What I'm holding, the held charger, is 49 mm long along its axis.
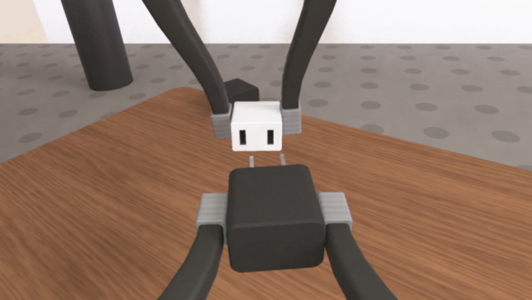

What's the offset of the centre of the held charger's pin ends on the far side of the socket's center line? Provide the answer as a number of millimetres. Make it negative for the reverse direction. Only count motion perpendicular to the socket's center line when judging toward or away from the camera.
+2.0

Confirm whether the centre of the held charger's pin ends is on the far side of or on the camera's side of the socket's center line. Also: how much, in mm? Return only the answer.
2.0 mm to the far side

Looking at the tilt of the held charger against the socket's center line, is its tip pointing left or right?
Left

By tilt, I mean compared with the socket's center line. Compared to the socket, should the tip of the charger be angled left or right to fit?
Right.

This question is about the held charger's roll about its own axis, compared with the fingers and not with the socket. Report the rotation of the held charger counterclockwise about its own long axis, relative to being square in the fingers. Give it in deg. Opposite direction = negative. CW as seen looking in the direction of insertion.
+2

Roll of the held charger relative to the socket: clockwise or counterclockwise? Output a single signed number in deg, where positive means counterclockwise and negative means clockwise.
+2

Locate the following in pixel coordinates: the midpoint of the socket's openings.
(256, 137)

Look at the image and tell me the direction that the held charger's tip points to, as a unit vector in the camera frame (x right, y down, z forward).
[-0.06, -0.52, 0.85]

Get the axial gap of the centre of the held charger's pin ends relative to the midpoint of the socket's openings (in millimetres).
16.6

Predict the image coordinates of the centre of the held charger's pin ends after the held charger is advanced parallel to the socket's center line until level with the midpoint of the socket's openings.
(266, 141)

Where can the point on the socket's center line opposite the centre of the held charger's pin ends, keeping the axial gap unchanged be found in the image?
(256, 156)
